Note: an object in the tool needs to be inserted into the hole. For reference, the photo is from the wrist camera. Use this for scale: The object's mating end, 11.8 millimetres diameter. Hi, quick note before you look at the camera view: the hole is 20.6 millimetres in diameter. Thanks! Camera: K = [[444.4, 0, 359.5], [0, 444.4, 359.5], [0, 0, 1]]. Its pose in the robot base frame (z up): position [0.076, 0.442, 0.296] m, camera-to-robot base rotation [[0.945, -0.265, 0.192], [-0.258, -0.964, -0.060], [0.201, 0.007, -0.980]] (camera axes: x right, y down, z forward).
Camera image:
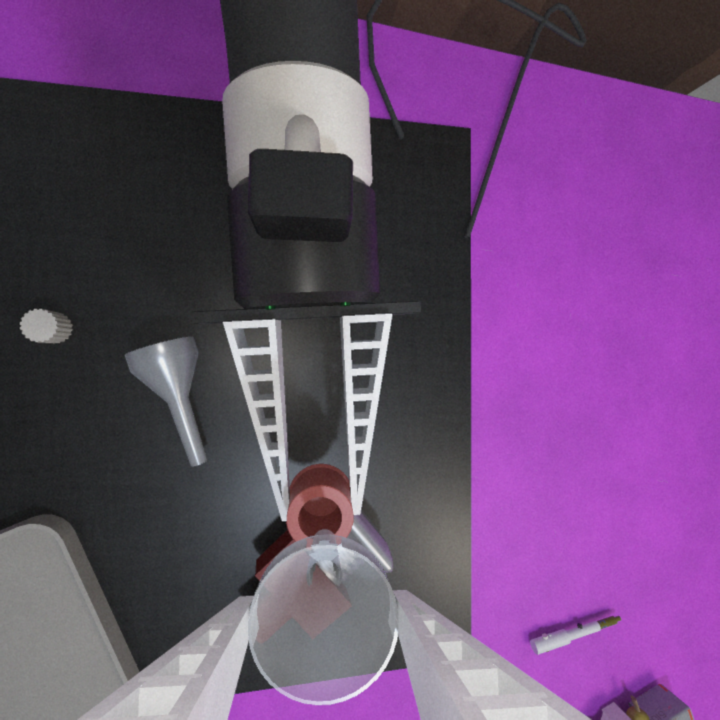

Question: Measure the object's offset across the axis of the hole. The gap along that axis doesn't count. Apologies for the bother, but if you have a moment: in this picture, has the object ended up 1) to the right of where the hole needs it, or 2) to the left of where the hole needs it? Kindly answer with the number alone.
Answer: 1
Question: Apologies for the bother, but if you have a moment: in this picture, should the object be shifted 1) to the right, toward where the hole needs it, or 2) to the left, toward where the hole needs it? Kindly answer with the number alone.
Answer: 2
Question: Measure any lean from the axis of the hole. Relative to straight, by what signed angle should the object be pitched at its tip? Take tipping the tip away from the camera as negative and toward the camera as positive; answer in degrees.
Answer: +10°
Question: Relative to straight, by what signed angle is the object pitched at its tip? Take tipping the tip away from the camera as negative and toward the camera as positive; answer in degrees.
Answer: -10°
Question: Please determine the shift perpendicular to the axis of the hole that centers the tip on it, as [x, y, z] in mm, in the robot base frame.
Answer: [-1.8, 0.4, -0.2]
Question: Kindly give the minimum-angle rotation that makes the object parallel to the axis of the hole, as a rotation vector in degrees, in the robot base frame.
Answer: [9, -2, 1]
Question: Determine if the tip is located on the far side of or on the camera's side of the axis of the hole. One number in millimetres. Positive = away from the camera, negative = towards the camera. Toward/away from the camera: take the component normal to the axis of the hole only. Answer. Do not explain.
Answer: -0.2
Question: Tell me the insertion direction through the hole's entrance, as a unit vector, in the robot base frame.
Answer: [0.13, 0.01, -0.99]
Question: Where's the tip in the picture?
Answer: x=324, y=541
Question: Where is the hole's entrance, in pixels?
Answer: x=320, y=518
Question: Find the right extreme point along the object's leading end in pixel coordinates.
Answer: x=335, y=540
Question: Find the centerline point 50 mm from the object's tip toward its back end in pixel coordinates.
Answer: x=324, y=588
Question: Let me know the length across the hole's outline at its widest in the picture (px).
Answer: 44 px
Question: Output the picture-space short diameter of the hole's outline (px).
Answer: 42 px
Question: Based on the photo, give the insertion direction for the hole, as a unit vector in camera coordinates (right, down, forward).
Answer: [-0.08, -0.05, 1.00]
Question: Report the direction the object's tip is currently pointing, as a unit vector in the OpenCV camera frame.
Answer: [-0.08, 0.12, 0.99]
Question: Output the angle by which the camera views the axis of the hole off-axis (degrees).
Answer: 23°
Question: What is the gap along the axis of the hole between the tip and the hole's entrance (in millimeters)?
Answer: 23.5 mm
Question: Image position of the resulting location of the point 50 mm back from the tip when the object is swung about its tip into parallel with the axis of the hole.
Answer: x=324, y=616
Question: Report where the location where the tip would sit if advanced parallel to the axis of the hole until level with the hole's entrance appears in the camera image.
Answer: x=324, y=518
